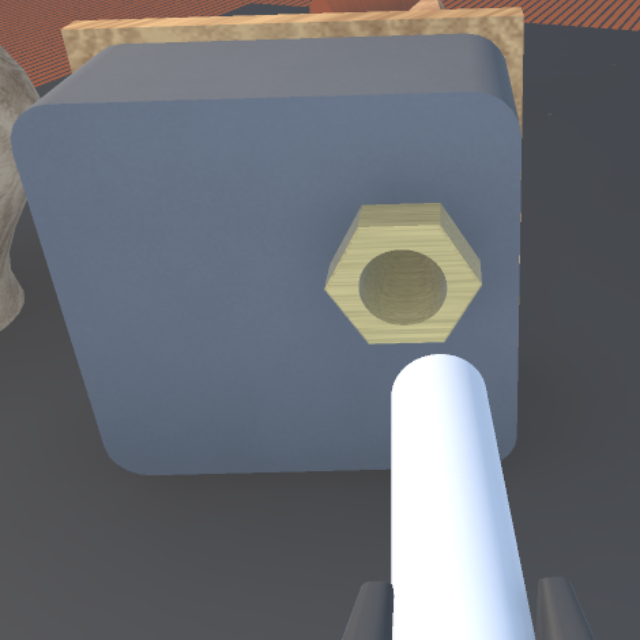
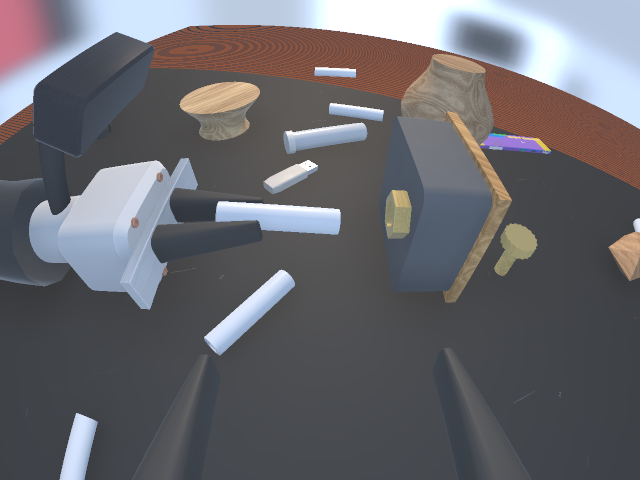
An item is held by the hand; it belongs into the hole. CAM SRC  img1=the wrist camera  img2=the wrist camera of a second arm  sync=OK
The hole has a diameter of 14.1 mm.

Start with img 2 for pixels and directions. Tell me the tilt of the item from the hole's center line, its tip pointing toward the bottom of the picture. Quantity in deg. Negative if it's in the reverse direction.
3
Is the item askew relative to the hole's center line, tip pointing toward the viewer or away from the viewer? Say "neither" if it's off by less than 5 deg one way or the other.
Away
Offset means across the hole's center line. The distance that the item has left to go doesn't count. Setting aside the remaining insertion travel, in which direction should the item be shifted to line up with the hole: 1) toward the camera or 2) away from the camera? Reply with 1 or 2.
2
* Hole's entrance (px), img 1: (402, 288)
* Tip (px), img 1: (439, 395)
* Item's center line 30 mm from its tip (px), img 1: (454, 556)
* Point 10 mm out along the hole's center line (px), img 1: (400, 323)
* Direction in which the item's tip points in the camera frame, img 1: [-0.06, -0.40, 0.92]
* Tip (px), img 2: (337, 221)
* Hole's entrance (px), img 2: (389, 214)
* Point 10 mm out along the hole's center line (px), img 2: (370, 213)
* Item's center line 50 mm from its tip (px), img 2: (234, 215)
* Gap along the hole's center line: 26 mm
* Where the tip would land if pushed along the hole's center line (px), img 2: (390, 223)
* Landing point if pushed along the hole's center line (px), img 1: (439, 290)
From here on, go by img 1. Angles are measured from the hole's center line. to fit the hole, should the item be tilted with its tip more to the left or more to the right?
right
